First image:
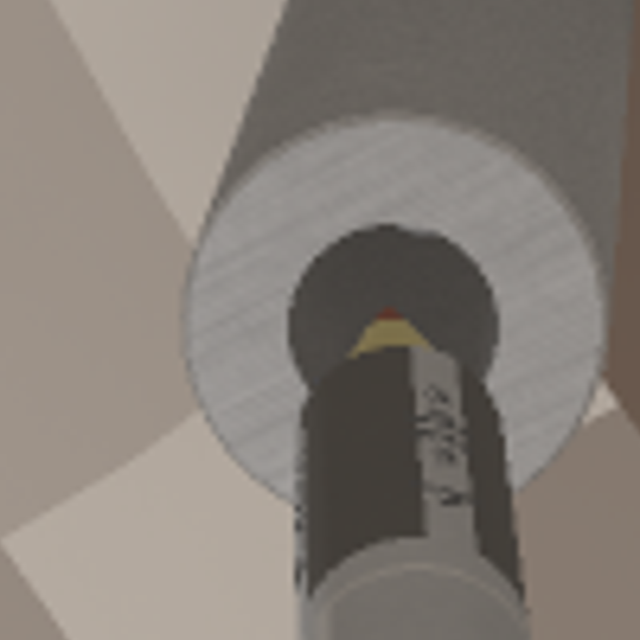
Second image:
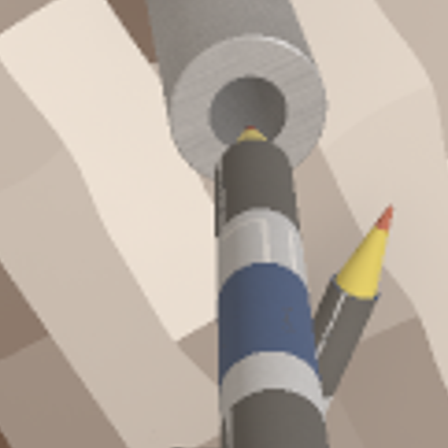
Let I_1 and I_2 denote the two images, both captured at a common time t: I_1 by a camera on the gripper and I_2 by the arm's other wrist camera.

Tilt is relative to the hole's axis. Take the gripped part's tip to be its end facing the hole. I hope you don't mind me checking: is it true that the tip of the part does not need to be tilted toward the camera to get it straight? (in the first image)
Yes

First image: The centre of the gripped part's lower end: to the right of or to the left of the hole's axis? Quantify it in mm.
0.4 mm left

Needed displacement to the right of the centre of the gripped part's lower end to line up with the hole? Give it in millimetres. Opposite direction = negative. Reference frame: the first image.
0.4

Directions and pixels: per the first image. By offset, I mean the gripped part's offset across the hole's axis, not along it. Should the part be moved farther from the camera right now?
Yes

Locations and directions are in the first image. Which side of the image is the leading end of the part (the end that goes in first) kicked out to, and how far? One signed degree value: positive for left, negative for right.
6°

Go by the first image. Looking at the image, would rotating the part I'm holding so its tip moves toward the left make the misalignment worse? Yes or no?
Yes

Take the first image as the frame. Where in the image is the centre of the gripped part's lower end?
[388, 316]

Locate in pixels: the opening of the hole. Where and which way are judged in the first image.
[392, 328]

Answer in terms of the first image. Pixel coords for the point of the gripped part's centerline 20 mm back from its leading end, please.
[399, 460]

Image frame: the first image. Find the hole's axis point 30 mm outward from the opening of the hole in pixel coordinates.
[351, 518]

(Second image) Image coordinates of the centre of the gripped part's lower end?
[249, 128]

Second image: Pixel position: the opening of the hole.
[248, 114]

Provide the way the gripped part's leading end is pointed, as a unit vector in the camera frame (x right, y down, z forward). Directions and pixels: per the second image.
[0.05, -0.53, 0.85]

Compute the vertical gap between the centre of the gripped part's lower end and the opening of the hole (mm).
2.1

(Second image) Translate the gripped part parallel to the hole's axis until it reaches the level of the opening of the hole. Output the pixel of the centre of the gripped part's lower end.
[248, 122]

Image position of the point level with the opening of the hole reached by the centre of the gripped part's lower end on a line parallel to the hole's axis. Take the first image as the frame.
[391, 304]
